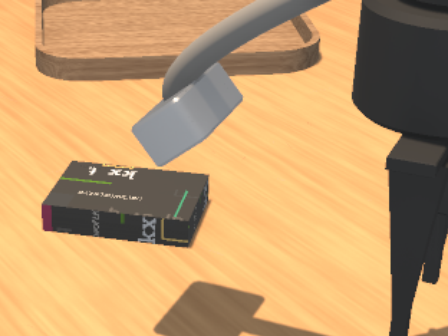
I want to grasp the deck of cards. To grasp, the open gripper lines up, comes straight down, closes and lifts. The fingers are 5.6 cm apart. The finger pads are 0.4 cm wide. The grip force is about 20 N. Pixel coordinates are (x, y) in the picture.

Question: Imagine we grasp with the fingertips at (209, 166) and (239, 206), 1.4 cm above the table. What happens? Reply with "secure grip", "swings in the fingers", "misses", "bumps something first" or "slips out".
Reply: misses
